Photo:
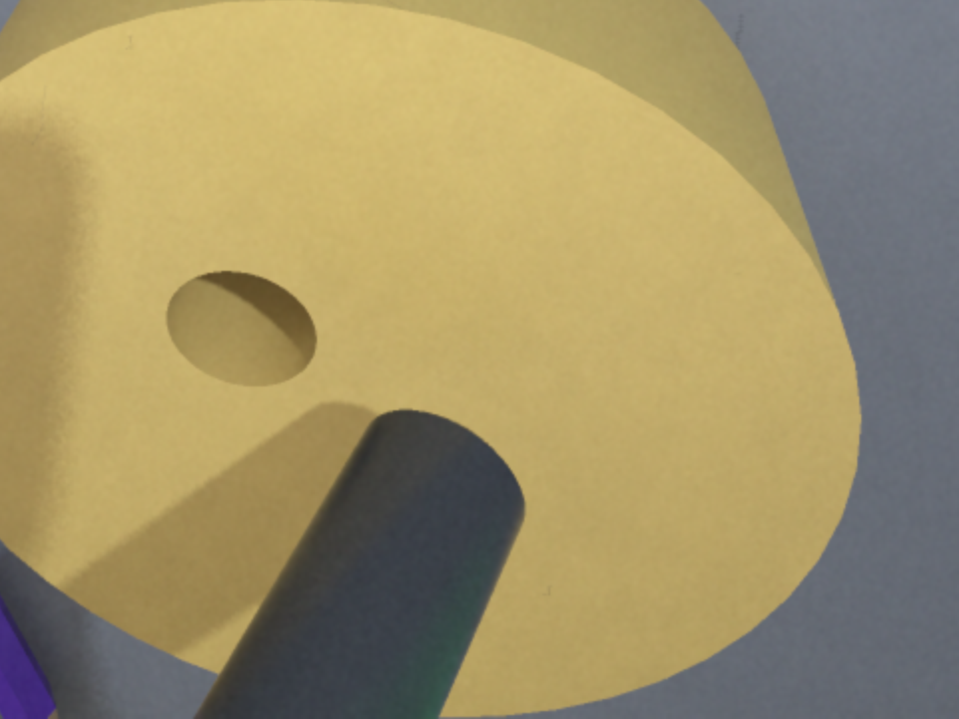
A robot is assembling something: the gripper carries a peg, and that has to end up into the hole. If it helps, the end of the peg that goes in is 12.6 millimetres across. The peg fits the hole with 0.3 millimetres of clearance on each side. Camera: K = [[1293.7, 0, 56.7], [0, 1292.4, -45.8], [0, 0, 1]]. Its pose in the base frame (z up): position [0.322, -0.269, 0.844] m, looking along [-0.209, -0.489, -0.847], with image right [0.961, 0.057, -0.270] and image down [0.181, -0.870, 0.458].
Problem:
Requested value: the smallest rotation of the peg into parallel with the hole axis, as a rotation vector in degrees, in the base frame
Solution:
[-3, 19, 0]

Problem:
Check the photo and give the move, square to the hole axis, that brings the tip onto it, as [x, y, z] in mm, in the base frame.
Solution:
[-17.1, -2.4, 0.0]

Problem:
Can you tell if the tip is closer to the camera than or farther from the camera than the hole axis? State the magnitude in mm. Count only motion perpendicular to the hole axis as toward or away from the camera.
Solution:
Closer, 1.0 mm

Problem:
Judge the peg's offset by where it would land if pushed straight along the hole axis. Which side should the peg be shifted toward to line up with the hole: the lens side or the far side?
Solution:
the far side

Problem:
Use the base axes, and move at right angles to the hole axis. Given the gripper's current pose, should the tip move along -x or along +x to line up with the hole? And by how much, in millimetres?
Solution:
-x, 17.1 mm

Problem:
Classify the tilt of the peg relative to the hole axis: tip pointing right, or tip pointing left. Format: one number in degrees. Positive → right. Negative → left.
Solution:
19.2

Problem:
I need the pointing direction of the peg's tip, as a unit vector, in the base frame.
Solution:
[0.33, 0.05, -0.94]

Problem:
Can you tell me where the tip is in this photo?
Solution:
(445, 468)

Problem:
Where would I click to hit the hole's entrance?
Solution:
(240, 330)

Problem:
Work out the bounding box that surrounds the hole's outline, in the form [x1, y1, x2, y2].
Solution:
[166, 271, 316, 386]

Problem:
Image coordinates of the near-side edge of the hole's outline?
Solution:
(244, 272)

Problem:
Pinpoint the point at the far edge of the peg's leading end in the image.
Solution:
(438, 512)

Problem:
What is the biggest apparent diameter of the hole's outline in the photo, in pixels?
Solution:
153 px

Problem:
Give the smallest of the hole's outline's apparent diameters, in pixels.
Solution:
110 px

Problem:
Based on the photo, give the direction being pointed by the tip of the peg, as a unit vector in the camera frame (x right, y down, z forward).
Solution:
[0.57, -0.41, 0.71]

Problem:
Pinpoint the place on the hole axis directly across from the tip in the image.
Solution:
(218, 431)
